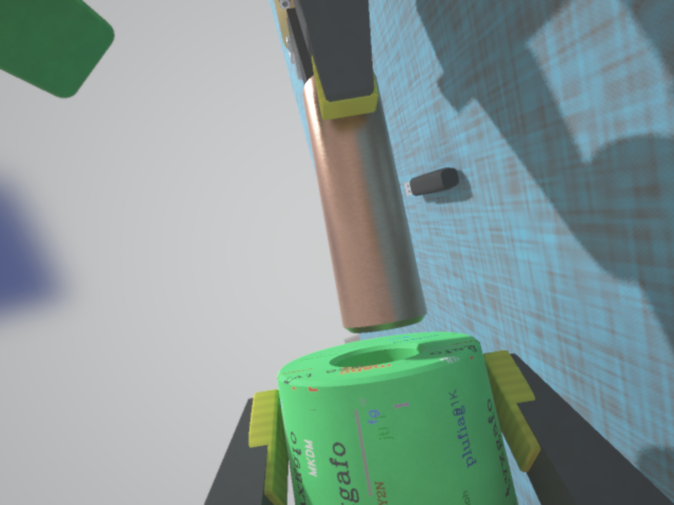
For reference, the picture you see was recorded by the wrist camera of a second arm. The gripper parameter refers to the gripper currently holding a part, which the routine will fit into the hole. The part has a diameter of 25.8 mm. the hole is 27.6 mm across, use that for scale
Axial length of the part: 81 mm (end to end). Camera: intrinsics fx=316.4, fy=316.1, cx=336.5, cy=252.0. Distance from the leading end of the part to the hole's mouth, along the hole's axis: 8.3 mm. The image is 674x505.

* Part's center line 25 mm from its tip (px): (370, 246)
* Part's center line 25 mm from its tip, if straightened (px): (370, 246)
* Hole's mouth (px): (376, 353)

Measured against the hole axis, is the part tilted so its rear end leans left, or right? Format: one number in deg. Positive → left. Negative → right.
0.0
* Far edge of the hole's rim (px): (376, 346)
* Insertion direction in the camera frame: [0.17, 0.97, -0.15]
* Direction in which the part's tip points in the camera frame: [0.17, 0.97, -0.15]
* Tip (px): (385, 325)
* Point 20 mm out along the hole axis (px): (364, 290)
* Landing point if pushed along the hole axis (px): (391, 353)
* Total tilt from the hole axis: 0.0 degrees
